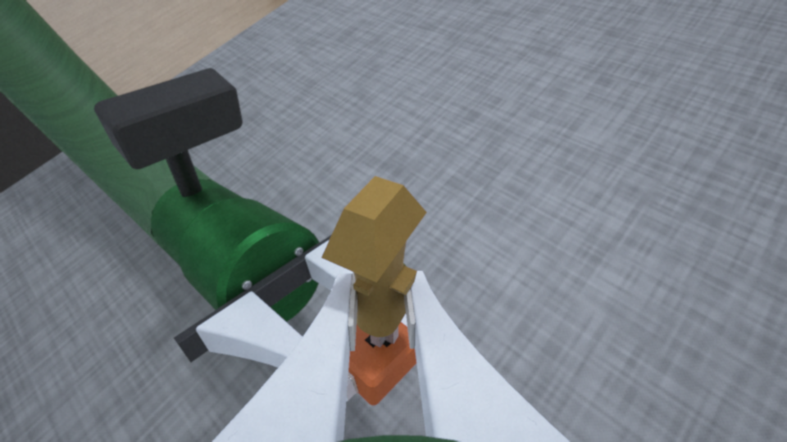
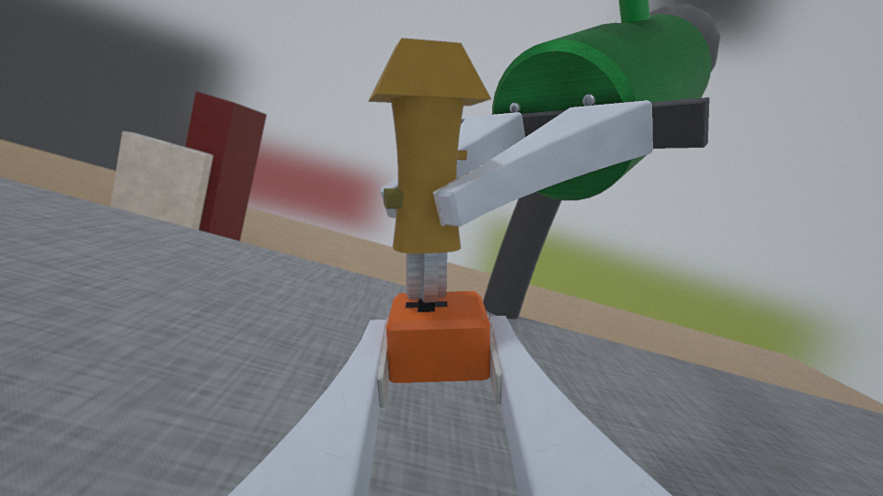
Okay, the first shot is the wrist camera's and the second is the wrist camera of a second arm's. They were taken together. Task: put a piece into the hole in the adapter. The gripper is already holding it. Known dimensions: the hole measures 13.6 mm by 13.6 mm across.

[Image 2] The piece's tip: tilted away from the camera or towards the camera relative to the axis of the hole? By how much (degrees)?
0°

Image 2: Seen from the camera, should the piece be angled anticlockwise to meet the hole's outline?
No

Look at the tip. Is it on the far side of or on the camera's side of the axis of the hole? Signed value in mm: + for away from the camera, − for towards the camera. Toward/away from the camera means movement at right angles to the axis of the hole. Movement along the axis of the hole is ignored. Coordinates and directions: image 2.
2.0

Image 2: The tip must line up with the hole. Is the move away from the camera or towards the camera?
towards

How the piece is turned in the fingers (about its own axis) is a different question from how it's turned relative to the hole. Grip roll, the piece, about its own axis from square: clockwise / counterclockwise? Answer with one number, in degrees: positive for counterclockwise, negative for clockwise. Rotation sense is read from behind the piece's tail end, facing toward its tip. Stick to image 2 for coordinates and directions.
-32

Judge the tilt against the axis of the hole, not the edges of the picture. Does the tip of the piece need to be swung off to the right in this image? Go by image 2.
Yes.

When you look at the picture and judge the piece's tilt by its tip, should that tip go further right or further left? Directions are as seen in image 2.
The tip should go further right.
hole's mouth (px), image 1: (379, 333)
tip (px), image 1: (383, 333)
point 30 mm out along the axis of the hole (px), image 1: (378, 290)
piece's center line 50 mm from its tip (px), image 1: (378, 256)
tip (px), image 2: (426, 296)
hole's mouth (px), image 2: (426, 304)
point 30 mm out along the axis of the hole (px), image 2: (423, 212)
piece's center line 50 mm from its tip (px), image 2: (427, 138)
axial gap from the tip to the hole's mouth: 2.0 mm
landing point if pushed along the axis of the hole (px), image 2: (426, 302)
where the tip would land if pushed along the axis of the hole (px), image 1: (383, 336)

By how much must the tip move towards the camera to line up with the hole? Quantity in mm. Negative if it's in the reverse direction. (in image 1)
-1.5

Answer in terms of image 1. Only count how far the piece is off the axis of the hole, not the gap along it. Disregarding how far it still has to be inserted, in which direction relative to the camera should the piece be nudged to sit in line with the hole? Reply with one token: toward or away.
away
